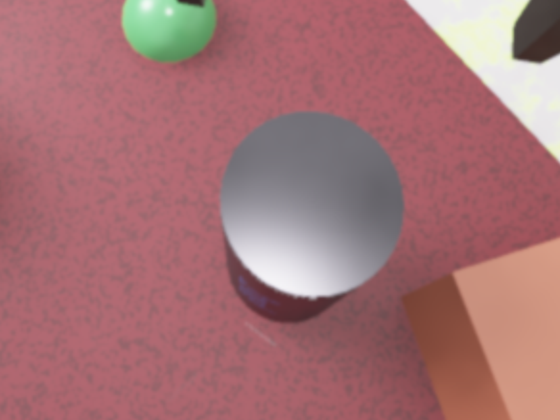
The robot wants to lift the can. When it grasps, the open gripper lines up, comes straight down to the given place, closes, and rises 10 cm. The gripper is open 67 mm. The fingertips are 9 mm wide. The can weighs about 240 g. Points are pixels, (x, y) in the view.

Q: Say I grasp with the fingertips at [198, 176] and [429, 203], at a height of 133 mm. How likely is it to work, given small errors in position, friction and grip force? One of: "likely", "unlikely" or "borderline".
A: borderline
